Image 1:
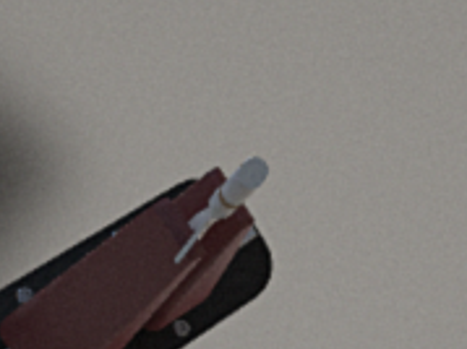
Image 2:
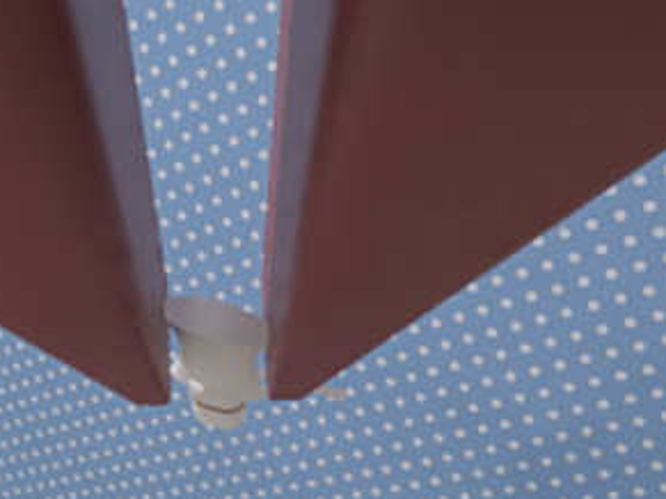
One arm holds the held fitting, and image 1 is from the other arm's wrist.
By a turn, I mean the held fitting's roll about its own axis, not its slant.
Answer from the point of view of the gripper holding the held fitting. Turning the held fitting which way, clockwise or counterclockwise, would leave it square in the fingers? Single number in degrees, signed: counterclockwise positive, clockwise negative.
18
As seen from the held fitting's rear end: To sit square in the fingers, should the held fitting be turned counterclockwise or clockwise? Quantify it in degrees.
counterclockwise, 18°
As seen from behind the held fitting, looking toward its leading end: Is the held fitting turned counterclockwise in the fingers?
no
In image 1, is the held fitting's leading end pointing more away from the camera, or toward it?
toward
